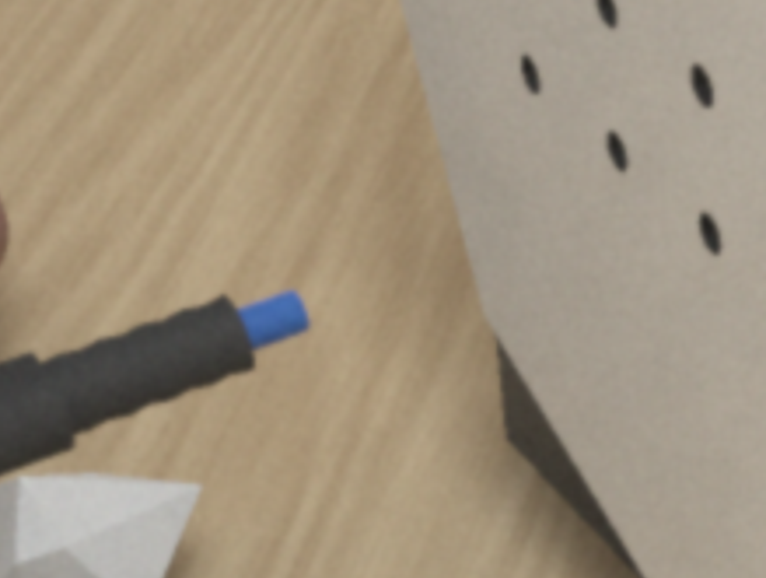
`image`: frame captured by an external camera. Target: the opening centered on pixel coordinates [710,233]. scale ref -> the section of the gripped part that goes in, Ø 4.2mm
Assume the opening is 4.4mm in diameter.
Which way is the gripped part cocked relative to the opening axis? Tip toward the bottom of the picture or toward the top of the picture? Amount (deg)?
2° up

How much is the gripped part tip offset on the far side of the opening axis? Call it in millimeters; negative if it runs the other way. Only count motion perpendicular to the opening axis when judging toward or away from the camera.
8.7

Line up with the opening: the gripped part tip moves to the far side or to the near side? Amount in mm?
8.7 mm to the near side

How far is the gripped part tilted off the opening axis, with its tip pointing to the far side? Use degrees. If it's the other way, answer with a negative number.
-1

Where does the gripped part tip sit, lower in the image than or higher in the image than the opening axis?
higher

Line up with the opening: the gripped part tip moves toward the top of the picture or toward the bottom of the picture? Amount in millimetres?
5.3 mm down

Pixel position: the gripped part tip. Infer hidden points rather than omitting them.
[299, 310]

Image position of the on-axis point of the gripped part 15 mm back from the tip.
[150, 364]

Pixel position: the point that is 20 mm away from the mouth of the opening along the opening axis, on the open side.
[526, 295]

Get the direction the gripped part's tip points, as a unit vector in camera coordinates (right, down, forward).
[0.82, -0.36, 0.44]

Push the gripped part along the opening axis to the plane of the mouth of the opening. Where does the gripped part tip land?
[658, 193]
